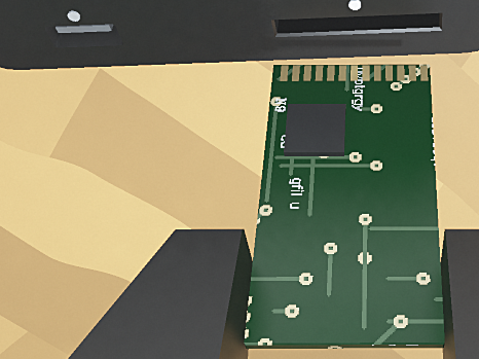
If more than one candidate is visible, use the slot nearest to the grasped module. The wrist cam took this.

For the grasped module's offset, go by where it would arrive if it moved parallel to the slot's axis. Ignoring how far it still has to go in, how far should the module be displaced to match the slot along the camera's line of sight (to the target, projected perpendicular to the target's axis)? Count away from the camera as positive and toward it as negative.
-4.2 mm
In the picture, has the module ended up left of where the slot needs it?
Yes
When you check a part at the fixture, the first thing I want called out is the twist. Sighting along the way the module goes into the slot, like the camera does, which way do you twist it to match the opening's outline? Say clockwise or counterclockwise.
counterclockwise
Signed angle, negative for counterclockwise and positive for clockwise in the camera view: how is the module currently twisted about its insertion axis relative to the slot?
3°
